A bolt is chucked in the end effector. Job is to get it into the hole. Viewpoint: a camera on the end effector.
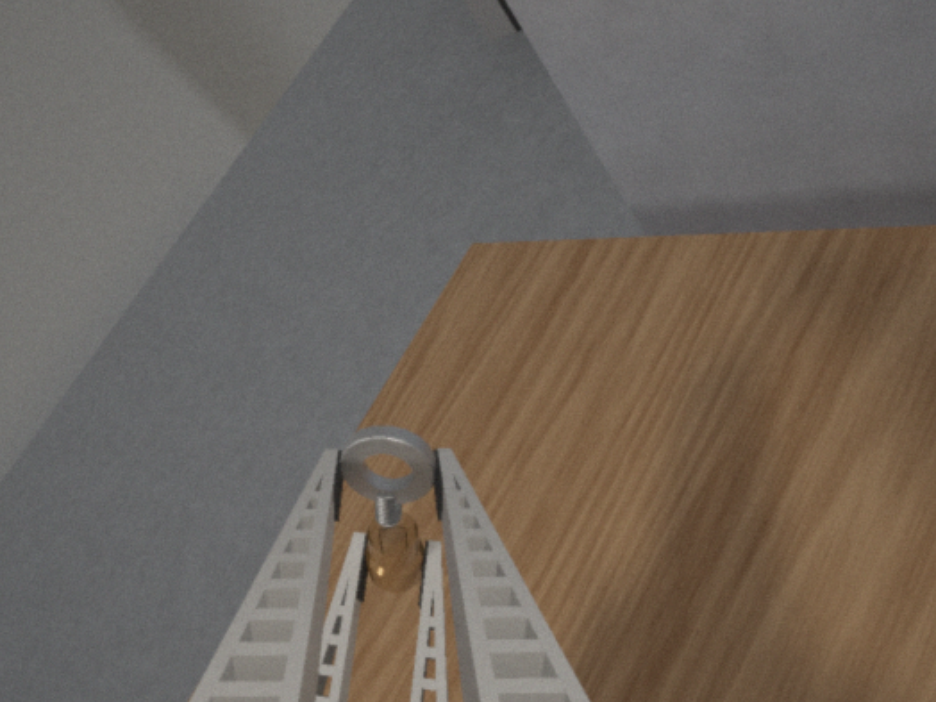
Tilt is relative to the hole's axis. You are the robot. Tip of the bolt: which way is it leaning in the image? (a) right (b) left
b

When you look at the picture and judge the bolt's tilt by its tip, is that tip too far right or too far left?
The tip is too far left.

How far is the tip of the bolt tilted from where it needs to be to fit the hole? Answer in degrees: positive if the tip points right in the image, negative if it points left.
-4.0°

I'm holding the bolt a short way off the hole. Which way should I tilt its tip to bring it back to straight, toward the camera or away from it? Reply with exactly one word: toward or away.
away

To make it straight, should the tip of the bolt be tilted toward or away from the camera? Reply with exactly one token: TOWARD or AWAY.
AWAY
